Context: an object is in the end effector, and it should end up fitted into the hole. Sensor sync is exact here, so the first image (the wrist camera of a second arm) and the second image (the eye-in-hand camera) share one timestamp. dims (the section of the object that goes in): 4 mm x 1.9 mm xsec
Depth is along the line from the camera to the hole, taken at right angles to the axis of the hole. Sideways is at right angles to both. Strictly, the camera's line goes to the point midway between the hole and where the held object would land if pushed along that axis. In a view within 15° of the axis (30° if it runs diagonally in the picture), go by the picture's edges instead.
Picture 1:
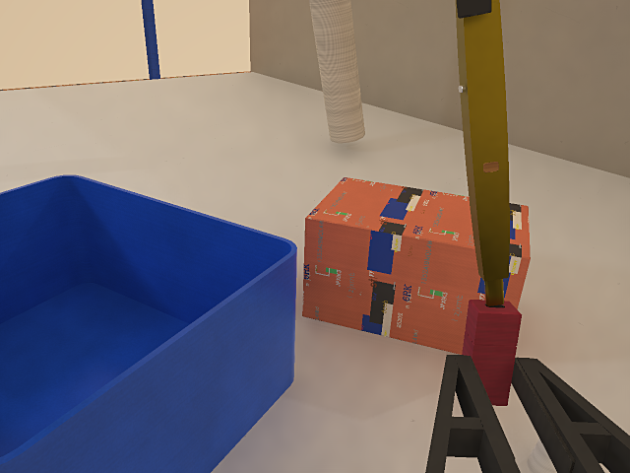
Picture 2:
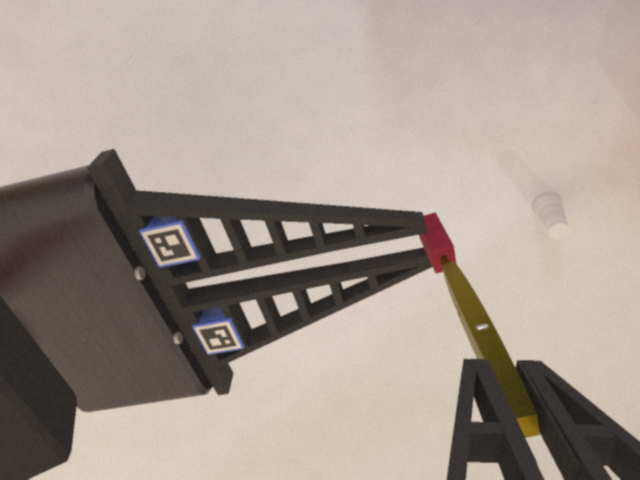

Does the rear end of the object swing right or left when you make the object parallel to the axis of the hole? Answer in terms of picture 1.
right
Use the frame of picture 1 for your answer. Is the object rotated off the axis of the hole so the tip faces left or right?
right
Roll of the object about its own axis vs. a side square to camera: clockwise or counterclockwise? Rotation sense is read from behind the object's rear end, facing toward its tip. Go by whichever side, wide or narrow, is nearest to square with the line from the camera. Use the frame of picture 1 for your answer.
counterclockwise
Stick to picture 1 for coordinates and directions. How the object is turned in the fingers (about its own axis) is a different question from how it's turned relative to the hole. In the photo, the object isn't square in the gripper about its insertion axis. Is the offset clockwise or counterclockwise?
Counterclockwise
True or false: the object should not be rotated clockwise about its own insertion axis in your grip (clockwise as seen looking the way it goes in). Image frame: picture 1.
False
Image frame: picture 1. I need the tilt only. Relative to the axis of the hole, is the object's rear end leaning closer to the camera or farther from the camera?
closer
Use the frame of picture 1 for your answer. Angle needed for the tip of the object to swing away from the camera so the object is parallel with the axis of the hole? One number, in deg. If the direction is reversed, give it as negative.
-6.7
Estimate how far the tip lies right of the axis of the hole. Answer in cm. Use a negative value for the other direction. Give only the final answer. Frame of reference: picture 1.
0.00
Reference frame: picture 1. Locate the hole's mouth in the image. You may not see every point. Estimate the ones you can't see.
(494, 305)
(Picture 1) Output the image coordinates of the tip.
(495, 303)
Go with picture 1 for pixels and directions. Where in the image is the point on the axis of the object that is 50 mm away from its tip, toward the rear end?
(481, 80)
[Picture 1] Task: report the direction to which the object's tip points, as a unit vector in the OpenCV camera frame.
[0.16, 0.94, 0.30]
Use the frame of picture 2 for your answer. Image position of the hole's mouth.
(445, 260)
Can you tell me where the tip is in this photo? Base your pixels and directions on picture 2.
(445, 261)
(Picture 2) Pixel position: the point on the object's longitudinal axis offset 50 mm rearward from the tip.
(485, 342)
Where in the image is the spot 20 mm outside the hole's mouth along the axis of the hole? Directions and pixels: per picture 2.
(463, 297)
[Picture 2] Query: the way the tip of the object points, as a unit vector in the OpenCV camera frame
[0.01, -0.39, 0.92]
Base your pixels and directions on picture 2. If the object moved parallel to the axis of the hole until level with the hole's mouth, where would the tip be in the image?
(445, 260)
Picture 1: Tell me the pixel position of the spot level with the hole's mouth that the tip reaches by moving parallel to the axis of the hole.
(494, 305)
